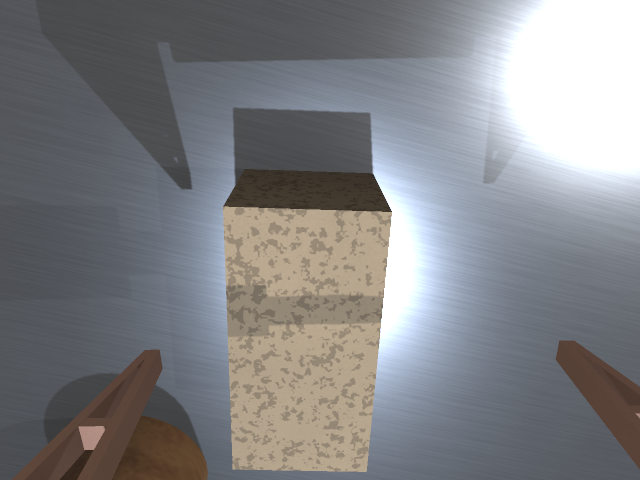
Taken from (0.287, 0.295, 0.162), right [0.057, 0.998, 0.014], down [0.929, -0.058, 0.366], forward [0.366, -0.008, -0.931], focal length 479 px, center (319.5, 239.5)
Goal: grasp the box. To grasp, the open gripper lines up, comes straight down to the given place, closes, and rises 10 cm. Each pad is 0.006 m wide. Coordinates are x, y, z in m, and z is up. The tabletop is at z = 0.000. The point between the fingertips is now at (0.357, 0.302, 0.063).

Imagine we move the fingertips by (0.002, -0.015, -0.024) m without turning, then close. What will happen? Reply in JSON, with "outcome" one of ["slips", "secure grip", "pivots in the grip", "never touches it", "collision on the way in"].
{"outcome": "secure grip"}

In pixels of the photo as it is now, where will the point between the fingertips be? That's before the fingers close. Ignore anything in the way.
(300, 316)

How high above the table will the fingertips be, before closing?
0.039 m

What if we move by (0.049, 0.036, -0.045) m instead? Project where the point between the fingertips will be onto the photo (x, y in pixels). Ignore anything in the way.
(448, 388)

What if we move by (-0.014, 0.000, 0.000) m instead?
(358, 303)
